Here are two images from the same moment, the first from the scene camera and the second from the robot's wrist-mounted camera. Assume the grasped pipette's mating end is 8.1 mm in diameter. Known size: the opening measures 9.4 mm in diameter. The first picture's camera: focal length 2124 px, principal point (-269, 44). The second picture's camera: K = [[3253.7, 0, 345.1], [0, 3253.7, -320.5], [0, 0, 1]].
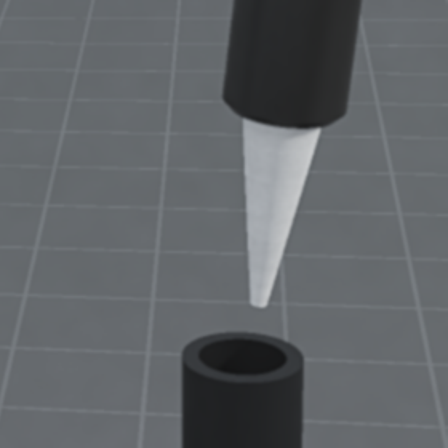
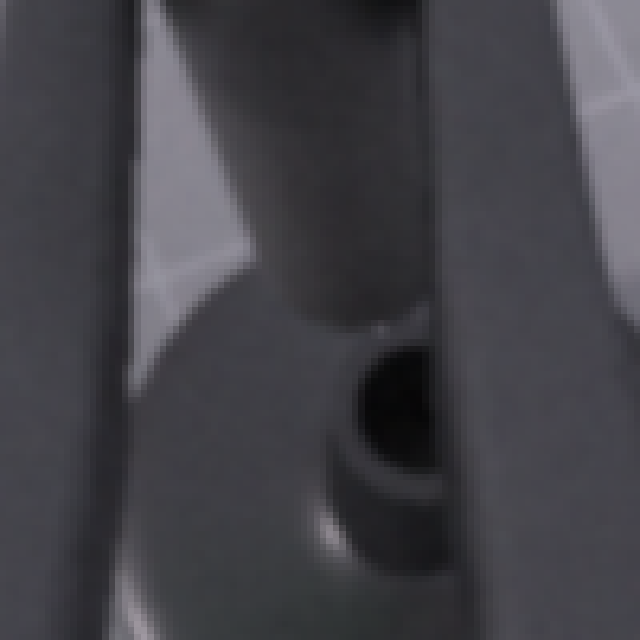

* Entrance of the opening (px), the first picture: (242, 356)
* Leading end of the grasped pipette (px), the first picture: (258, 303)
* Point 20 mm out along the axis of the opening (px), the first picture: (244, 183)
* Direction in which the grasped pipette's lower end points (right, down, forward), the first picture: [-0.05, 0.96, 0.28]
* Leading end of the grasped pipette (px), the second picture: (377, 318)
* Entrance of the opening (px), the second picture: (422, 408)
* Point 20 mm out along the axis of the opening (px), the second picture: (433, 319)
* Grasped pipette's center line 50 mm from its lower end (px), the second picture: (317, 91)
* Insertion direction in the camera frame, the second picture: [-0.01, 0.48, 0.88]
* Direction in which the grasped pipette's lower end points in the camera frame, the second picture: [0.07, 0.42, 0.91]
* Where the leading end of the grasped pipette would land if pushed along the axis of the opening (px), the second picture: (374, 354)
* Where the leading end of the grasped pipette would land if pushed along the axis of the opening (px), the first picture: (257, 376)
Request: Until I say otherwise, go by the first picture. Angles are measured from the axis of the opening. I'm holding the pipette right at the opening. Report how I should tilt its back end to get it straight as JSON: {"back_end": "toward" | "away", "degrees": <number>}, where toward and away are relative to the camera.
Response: {"back_end": "toward", "degrees": 2}
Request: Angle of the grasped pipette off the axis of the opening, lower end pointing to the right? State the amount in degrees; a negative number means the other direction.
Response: -6
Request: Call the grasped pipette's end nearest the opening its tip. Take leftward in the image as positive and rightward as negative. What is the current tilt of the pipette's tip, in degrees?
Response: 6°
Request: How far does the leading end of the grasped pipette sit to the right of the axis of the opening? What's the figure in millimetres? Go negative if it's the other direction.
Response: 2
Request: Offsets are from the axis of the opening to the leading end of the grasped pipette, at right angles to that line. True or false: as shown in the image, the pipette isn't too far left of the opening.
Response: True
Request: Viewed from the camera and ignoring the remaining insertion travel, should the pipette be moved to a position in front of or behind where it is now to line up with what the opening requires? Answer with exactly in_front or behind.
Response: behind
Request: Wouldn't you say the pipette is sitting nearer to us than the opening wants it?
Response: Yes
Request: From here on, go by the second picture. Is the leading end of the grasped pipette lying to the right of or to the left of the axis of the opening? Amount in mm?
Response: Left, 4 mm
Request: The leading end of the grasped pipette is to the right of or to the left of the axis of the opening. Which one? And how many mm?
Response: Left, 4 mm
